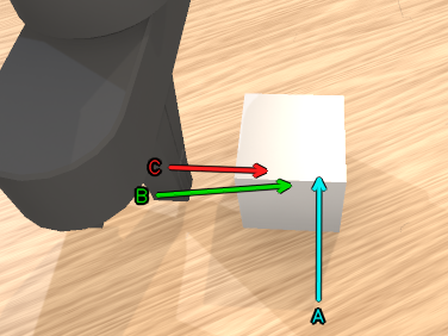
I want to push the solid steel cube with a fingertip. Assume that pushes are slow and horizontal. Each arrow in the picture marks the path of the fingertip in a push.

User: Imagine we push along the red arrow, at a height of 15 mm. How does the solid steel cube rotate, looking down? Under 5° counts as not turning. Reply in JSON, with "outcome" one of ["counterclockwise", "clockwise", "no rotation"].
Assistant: {"outcome": "no rotation"}
